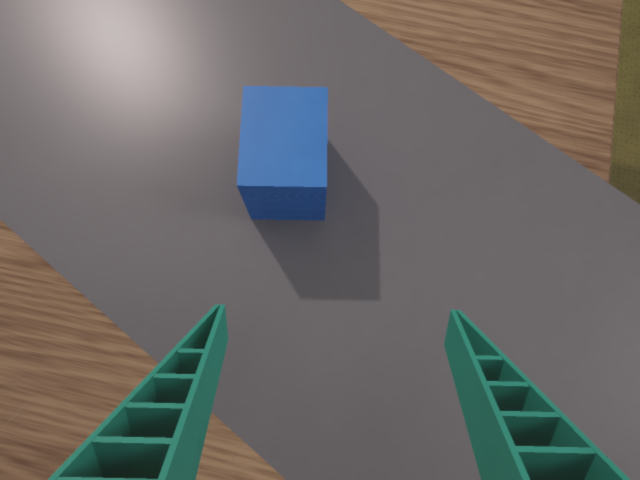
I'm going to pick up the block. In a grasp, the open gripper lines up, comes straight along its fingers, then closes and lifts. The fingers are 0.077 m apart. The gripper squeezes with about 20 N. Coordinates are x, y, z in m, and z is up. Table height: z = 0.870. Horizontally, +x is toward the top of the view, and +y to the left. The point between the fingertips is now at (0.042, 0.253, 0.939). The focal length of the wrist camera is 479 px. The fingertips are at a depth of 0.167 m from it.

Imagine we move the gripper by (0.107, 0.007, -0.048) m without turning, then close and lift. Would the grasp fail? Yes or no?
No

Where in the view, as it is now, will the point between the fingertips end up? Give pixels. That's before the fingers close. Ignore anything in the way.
(317, 120)

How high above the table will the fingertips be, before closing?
0.020 m
